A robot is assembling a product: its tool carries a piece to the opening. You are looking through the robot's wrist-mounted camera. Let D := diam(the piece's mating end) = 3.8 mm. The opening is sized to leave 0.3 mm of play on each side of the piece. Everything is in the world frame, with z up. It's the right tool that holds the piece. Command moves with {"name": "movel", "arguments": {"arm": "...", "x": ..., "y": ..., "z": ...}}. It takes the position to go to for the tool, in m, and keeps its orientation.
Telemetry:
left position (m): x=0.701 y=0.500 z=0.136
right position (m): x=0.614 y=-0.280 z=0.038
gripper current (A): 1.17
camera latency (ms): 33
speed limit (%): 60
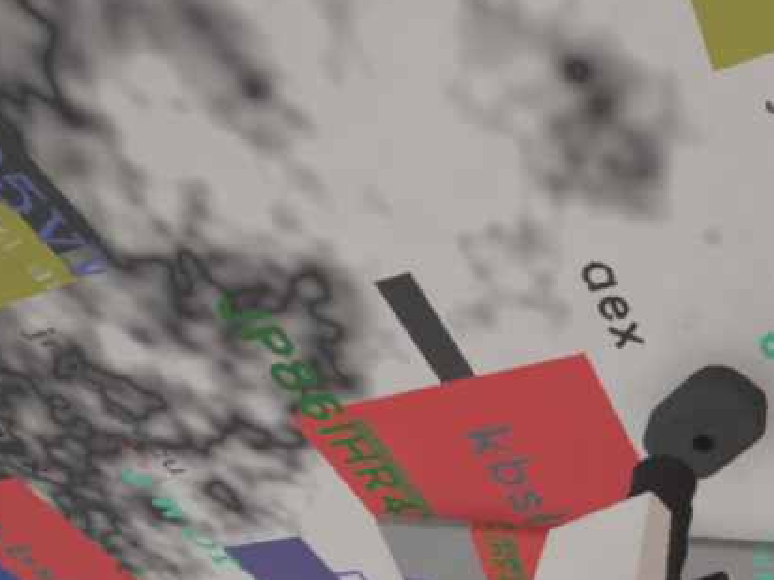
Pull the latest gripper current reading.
1.17 A

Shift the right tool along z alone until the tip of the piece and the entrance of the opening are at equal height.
{"name": "movel", "arguments": {"arm": "right", "x": 0.614, "y": -0.280, "z": 0.033}}

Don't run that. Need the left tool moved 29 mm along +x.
{"name": "movel", "arguments": {"arm": "left", "x": 0.730, "y": 0.500, "z": 0.136}}
